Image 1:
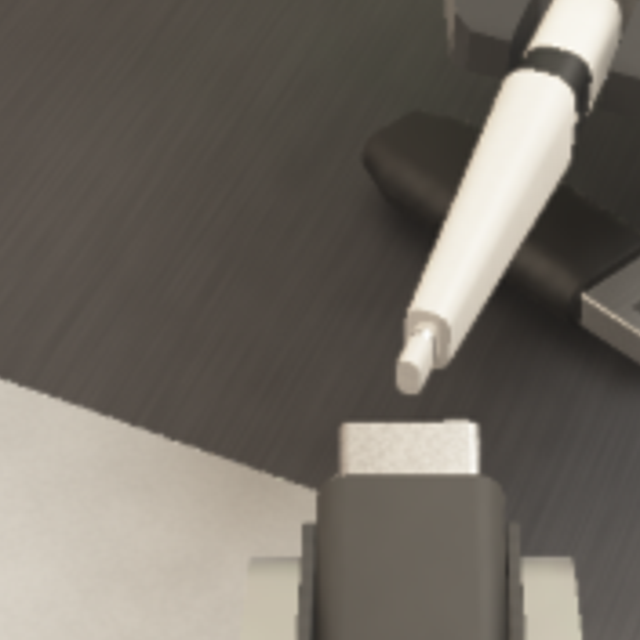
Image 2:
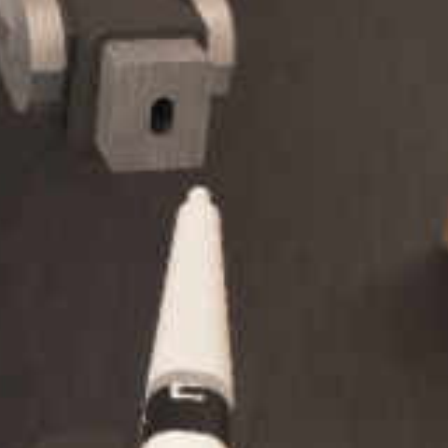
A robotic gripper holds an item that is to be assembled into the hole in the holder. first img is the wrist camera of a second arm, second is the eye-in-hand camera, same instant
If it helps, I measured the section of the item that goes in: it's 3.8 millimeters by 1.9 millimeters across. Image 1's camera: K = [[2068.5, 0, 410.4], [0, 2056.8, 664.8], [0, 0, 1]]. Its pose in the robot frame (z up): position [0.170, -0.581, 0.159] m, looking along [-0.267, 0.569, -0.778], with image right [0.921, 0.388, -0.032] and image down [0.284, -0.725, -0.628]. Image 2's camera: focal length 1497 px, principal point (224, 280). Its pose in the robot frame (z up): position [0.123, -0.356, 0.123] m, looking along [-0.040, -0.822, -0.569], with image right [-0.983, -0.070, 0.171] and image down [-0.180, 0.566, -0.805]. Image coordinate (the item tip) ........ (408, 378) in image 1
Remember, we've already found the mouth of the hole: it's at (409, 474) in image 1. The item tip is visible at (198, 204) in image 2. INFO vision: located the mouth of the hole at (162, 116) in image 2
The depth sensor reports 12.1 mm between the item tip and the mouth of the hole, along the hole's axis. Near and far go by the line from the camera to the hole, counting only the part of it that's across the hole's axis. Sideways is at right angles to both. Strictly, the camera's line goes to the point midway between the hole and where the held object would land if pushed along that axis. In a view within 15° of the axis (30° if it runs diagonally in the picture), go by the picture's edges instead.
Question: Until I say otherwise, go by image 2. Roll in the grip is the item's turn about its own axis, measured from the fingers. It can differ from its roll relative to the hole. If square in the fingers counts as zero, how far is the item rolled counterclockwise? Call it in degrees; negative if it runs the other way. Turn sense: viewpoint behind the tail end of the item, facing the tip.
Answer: -3

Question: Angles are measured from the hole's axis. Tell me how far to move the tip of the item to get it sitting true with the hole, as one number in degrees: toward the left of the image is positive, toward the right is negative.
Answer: 18°

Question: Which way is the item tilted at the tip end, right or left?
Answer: Right

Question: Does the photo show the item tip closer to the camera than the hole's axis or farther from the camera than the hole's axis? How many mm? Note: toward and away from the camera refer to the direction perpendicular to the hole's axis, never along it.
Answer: 2.6 mm farther

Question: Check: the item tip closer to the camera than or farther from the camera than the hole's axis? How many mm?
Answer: 2.6 mm farther
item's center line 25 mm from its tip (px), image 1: (509, 177)
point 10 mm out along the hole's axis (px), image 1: (408, 370)
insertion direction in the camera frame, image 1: [0.01, 0.83, -0.55]
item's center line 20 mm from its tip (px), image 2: (191, 329)
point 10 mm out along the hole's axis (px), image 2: (194, 162)
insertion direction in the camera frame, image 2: [-0.34, -0.51, 0.79]
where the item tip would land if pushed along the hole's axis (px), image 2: (158, 146)
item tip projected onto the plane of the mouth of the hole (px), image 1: (409, 501)

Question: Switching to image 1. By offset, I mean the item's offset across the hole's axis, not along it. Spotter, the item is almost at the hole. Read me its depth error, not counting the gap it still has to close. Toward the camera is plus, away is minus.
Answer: -3.2 mm
